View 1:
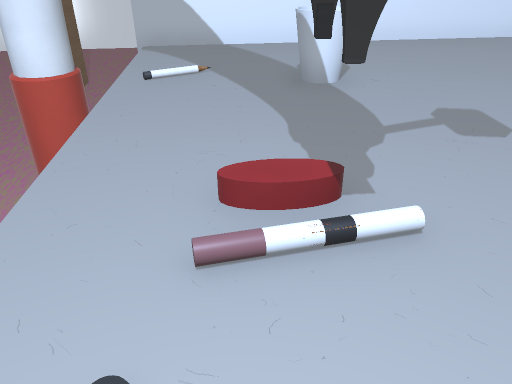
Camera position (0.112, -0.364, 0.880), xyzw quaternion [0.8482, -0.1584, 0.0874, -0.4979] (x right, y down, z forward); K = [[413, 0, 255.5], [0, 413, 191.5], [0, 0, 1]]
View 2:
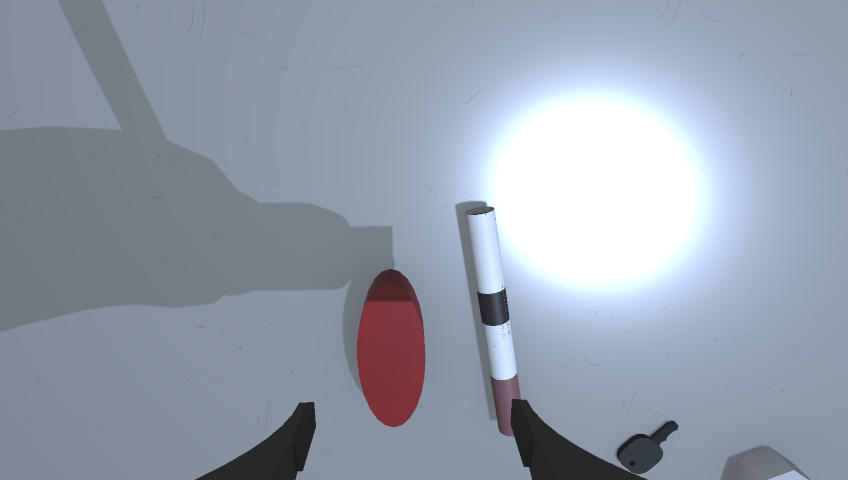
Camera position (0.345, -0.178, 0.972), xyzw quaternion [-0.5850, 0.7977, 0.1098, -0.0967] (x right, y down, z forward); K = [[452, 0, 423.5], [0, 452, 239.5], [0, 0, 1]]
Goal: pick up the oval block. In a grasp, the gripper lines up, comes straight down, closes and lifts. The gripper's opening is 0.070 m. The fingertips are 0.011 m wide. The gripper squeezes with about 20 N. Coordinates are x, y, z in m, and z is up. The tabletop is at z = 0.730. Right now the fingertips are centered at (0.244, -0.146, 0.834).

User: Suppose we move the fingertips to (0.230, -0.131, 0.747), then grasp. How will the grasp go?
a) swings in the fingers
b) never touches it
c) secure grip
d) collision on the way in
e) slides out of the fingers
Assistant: c
